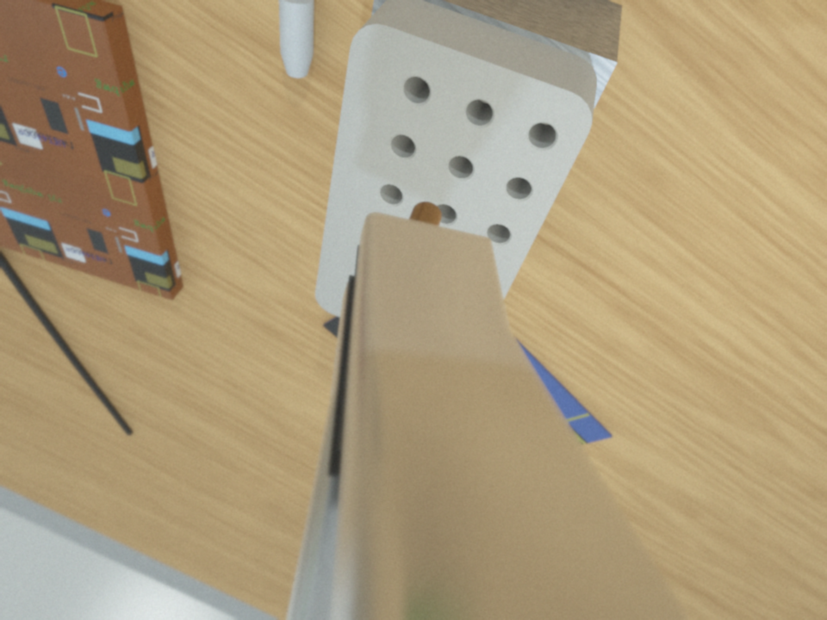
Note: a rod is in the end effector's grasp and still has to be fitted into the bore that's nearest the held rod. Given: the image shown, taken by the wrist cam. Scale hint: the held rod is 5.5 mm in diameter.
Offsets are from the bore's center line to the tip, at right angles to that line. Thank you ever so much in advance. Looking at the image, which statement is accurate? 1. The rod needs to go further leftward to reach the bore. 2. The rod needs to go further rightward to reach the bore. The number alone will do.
2
